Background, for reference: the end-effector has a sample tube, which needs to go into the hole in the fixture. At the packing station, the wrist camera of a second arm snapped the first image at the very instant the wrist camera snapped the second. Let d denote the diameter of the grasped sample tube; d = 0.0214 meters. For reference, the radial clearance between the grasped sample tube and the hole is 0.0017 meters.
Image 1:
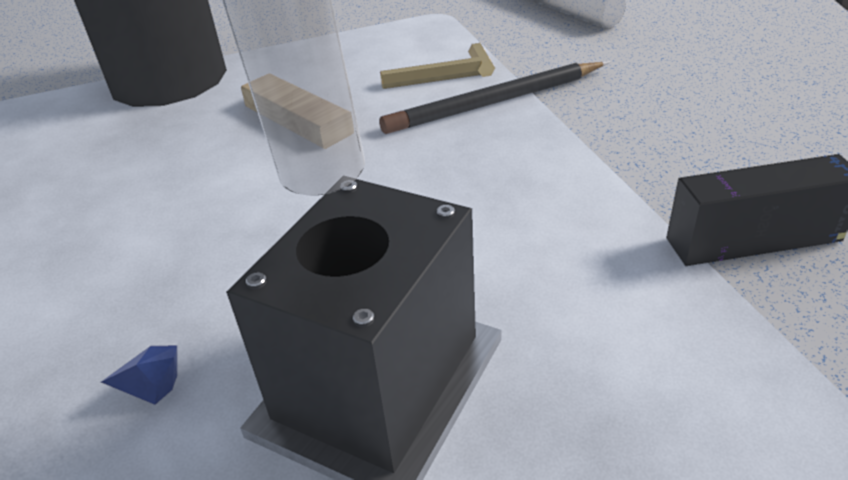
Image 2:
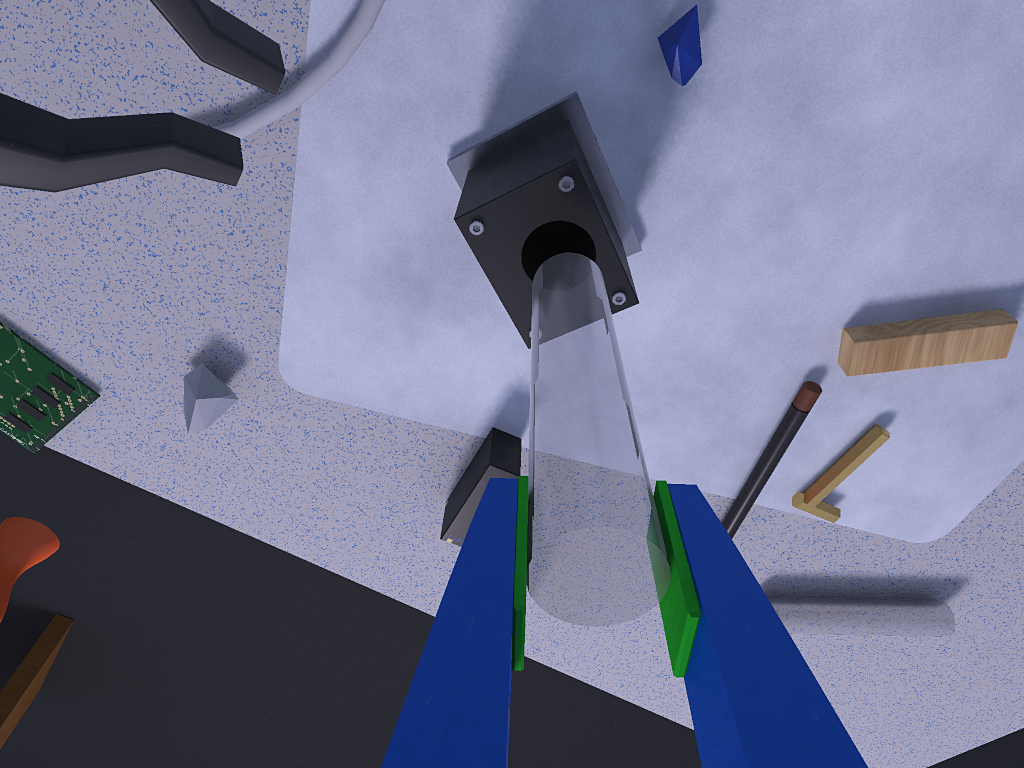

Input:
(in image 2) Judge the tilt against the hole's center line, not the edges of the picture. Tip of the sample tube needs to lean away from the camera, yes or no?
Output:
No
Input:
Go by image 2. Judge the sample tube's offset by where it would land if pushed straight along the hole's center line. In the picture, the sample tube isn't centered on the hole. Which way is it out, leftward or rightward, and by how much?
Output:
Rightward, 2.2 mm
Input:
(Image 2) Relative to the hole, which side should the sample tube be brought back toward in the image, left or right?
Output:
Left
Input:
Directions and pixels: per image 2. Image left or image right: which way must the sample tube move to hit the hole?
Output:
Image left
